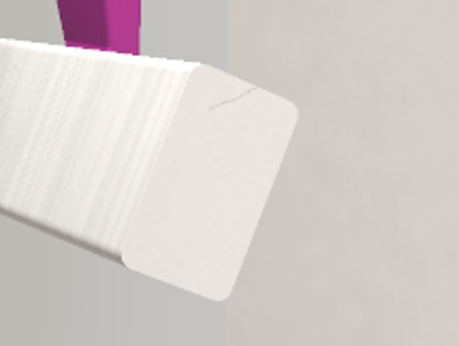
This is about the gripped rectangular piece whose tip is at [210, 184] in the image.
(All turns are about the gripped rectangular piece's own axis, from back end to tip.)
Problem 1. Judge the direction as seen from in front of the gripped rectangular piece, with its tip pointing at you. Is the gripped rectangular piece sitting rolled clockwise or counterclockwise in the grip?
Clockwise

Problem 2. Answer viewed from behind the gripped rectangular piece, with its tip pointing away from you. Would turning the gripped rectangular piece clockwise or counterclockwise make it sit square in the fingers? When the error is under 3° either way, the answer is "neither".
Clockwise
